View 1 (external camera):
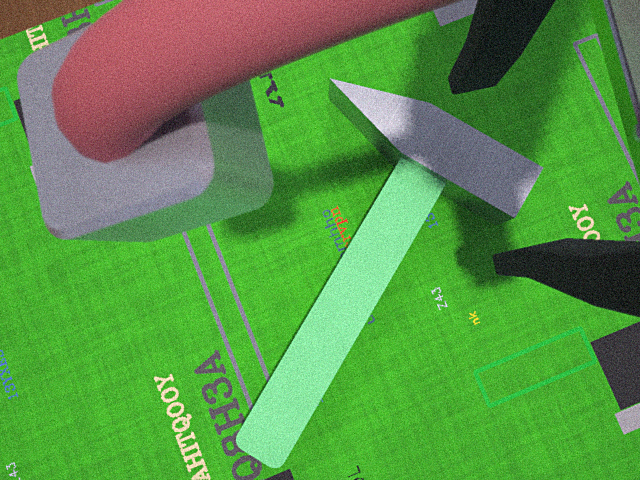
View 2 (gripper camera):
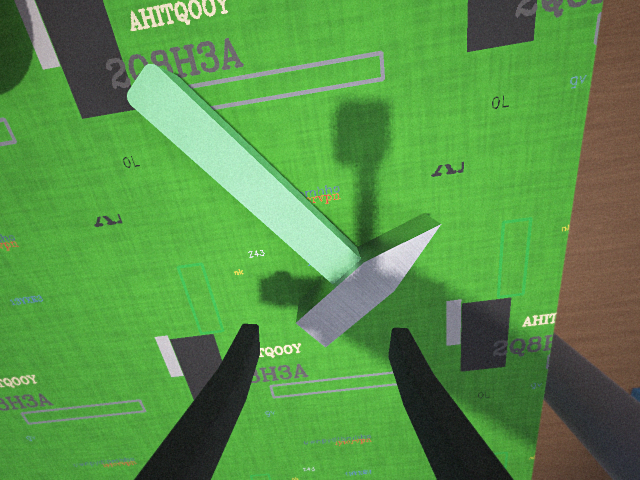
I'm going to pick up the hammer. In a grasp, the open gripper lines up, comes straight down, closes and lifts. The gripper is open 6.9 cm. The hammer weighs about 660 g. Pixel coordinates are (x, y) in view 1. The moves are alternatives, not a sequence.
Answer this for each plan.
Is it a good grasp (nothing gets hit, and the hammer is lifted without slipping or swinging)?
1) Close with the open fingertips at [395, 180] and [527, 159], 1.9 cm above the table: No.
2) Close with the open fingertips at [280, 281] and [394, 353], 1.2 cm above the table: No.
